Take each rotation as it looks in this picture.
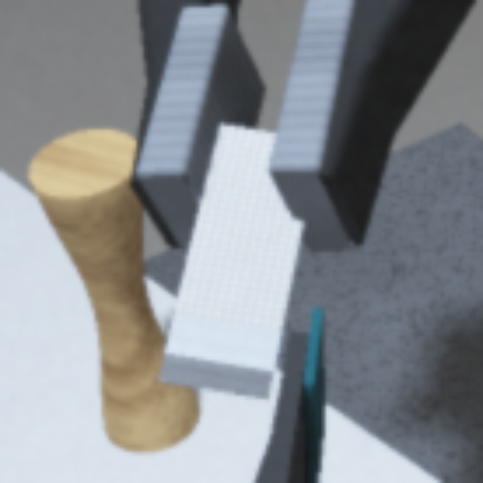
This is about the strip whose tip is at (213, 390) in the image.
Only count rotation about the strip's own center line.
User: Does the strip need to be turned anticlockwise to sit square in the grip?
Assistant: Yes
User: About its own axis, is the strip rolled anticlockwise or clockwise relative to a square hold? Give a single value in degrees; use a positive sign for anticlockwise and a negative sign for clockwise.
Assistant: -19
